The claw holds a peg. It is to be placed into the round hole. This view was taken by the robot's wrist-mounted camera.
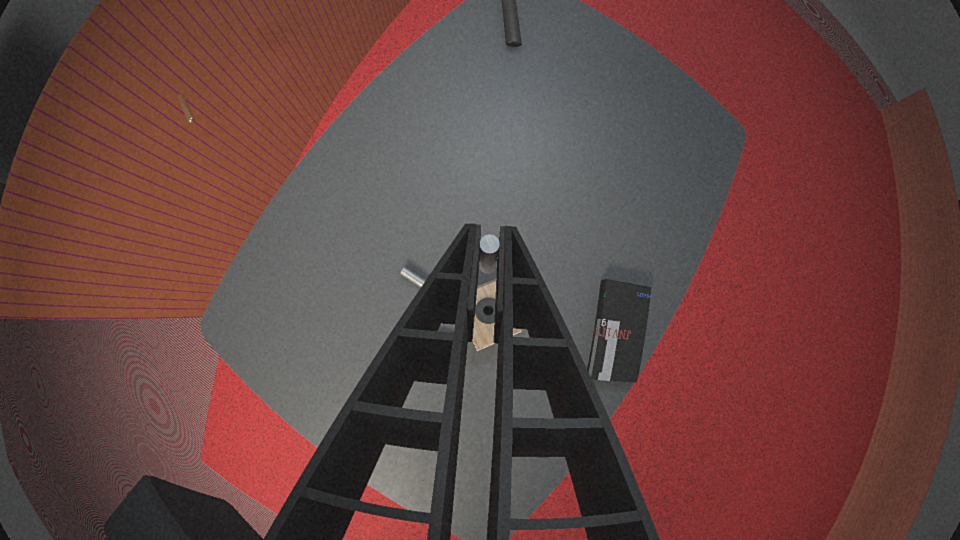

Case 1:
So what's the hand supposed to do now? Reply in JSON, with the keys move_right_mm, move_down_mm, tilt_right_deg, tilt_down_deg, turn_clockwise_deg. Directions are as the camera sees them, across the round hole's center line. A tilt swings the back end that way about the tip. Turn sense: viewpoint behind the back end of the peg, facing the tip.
{"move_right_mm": 1.7, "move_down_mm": 8.3, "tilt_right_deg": 0, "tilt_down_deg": 0, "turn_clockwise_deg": 0}
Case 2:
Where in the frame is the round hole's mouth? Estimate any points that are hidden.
[488, 310]
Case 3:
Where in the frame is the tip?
[487, 266]
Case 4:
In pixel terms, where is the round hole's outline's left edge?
[483, 310]
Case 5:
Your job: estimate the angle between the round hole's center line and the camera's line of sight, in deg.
7°
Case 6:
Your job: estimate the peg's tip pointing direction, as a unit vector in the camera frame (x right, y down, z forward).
[0.00, 0.23, 0.97]
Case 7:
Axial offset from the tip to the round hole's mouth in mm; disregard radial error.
Hard to tell when looking along the axis: about 81 to 104 mm. A look from the side would help.
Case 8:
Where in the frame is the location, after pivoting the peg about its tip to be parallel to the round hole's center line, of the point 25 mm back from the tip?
[488, 247]
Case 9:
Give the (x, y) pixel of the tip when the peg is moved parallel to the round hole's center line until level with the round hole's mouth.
[485, 297]
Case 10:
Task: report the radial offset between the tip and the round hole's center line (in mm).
8 mm
